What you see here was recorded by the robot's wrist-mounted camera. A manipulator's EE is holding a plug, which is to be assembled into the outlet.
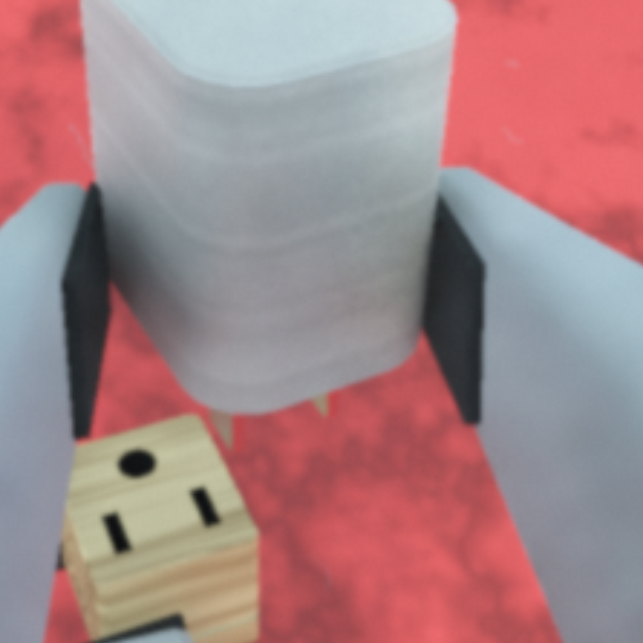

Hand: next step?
Twist the plug 5.6° clockwise, as seen from its rear end. Shift the plug 14.3 mm left and 5.6 mm to the far side. Then push it straight in.
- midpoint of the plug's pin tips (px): [254, 392]
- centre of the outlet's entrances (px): [149, 492]
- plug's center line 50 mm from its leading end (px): [257, 33]
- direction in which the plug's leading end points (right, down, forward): [0.02, 0.80, 0.60]
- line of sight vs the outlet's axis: 41.8°
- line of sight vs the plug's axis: 46.2°
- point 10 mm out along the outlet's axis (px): [145, 442]
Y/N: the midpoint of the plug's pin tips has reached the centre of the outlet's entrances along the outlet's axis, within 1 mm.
no
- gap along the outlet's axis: 23.7 mm
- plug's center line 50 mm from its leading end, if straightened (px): [250, 35]
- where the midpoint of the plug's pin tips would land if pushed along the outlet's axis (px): [255, 518]
